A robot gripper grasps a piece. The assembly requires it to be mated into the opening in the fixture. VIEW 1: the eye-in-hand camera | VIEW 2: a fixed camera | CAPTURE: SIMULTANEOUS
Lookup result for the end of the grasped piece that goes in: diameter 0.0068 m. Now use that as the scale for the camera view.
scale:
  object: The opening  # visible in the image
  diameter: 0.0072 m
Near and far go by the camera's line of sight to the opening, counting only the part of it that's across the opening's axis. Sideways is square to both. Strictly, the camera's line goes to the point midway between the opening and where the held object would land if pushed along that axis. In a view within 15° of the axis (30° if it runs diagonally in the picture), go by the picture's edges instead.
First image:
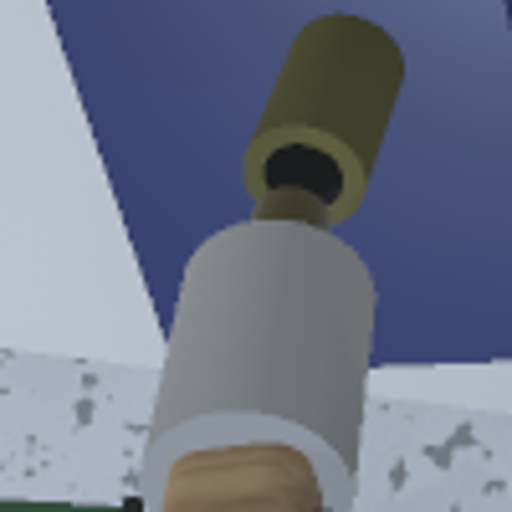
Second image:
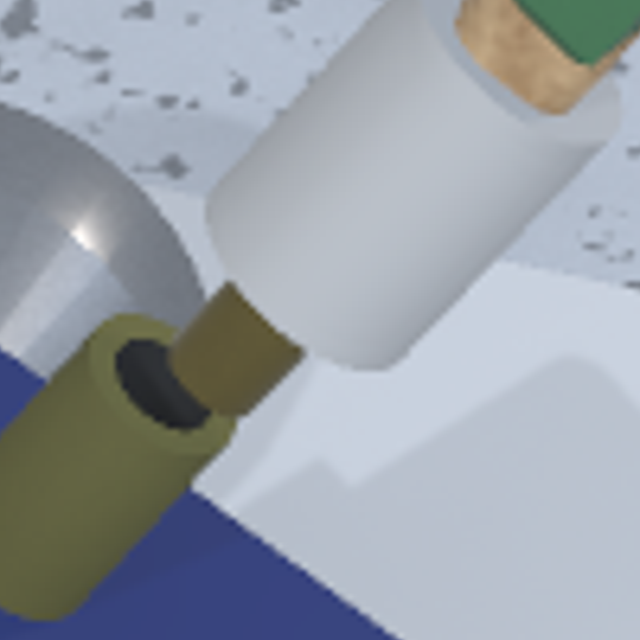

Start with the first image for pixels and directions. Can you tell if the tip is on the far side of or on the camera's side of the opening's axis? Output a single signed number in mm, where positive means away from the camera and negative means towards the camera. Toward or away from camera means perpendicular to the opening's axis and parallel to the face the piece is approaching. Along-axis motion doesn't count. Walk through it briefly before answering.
The first image: tip at x=292, y=216, opening at x=303, y=177
The second image: tip at x=210, y=378, opening at x=163, y=384
Let g be the gap along the axis, d the offset away from the first image's camera, and s the offset to the right in the first image
s ≈ 0.3 mm
In the first image it looks 3.5 mm out along the axis: 0.63 g + 0.77 d = 3.5
In the second image it looks 2.3 mm out along the axis: 0.79 g - 0.21 d + 0.57 s = 2.3
Solving: g = 3.2 mm, d = 1.9 mm
So: 1.9
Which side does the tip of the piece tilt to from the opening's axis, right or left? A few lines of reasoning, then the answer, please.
Tip at x=292, y=216
30 mm back along its center line: x=249, y=469
If it were straight, that would be at x=198, y=463
The difference has a component of 49.7 px right
At about 13.52 px/mm, that's 49.7 / 13.52 = 3.7 mm
Its tail end leans asin(3.7 / 30) = 7° that way, so its tip points left
So: left
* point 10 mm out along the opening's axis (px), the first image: x=276, y=249
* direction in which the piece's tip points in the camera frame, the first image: [0.01, -0.55, 0.83]
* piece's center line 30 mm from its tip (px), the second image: x=499, y=68
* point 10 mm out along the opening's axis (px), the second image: x=248, y=290
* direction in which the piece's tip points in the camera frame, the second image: [-0.63, 0.58, 0.51]
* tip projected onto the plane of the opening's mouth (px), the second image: x=183, y=407
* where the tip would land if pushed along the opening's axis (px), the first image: x=300, y=194
